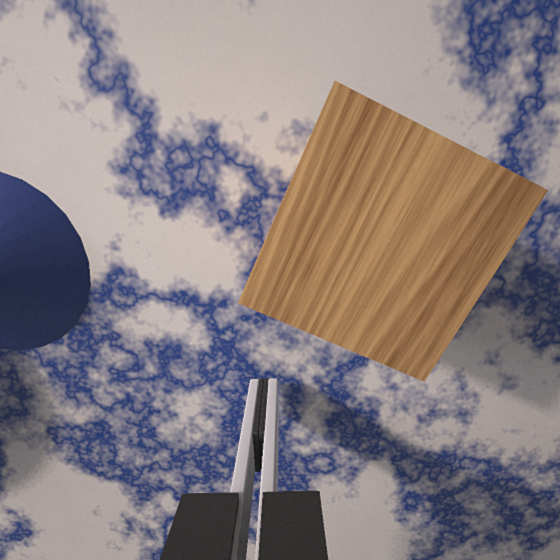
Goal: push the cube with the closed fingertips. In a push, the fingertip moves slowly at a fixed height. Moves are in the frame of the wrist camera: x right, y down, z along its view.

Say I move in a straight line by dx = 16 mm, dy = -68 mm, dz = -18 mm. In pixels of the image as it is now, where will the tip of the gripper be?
(306, 222)

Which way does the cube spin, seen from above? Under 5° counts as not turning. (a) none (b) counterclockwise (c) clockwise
c
